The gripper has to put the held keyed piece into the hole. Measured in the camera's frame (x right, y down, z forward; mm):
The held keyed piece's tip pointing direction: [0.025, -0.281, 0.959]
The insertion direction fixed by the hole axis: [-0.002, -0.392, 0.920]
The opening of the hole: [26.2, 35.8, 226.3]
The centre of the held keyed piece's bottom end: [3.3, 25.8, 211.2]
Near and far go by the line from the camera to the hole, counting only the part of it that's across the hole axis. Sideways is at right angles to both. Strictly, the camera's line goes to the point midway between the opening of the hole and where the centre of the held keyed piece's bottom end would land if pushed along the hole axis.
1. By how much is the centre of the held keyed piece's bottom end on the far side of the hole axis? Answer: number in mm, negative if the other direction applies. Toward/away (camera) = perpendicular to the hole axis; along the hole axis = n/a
-18.0
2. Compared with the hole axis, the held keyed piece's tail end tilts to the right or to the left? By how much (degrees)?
Left, 0.6 deg
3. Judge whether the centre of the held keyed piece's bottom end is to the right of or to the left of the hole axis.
Left
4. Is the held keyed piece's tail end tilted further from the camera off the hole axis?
No
